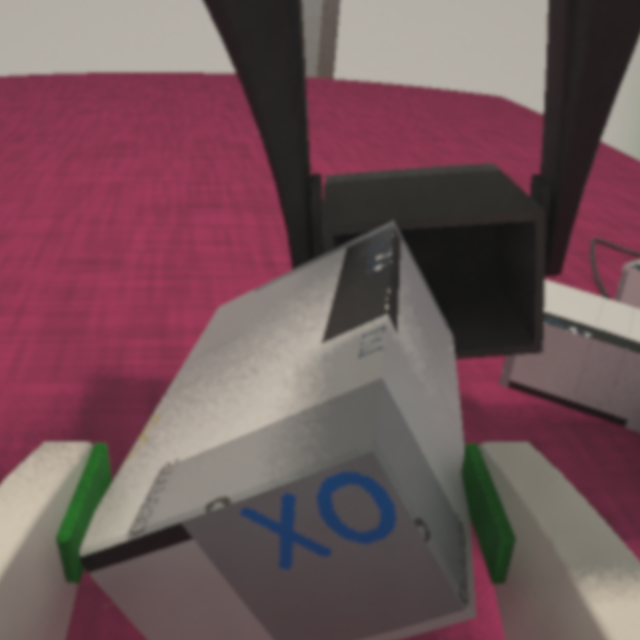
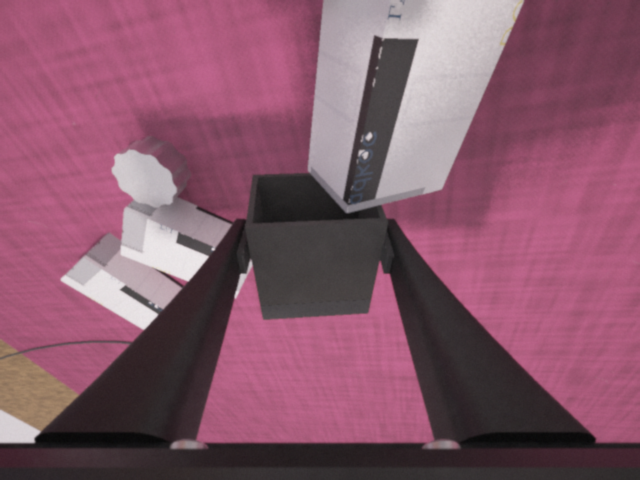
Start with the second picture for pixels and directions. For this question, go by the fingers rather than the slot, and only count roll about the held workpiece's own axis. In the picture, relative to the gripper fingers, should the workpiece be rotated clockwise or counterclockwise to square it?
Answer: It should be rotated clockwise.
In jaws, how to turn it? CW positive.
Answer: +30°
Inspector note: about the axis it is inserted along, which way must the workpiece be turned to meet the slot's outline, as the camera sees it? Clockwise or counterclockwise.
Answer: clockwise
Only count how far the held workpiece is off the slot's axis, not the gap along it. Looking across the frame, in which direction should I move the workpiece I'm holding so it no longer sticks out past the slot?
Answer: To the left.
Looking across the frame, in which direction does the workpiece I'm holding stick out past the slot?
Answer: To the right.
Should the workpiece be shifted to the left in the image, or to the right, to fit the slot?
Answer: It should be shifted to the left.
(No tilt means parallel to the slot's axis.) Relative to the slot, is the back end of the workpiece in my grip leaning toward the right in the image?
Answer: Yes
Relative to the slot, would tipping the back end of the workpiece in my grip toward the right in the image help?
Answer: No
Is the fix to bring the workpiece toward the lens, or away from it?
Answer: Toward the lens, 7 mm.
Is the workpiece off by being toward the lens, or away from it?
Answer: Away from the lens, 7 mm.
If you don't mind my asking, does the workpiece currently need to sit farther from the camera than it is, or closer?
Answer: closer
